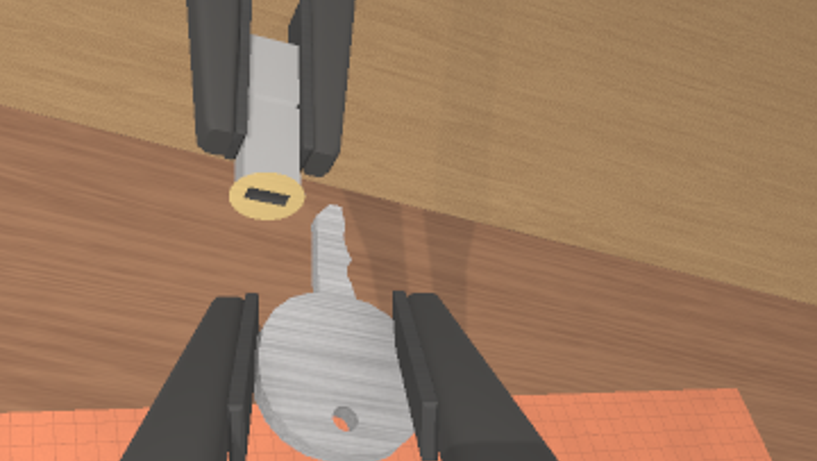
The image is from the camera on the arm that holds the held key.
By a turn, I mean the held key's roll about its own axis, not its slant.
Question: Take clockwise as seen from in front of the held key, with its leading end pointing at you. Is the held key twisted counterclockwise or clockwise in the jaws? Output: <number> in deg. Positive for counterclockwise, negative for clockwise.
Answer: 20.4

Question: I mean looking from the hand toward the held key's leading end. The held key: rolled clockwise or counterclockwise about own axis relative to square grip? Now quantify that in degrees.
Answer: clockwise, 20.4°

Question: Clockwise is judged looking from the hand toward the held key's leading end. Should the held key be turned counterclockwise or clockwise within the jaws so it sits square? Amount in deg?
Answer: counterclockwise, 20.4°
